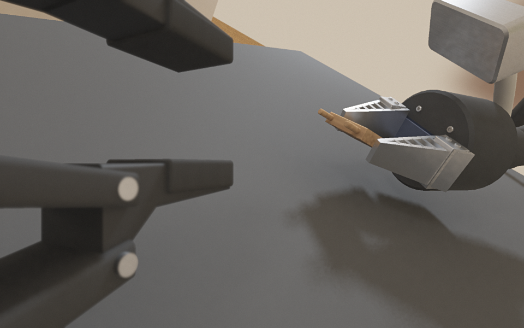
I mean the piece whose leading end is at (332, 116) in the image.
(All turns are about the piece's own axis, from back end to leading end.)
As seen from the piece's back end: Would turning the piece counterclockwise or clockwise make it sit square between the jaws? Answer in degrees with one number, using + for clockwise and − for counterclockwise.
-13
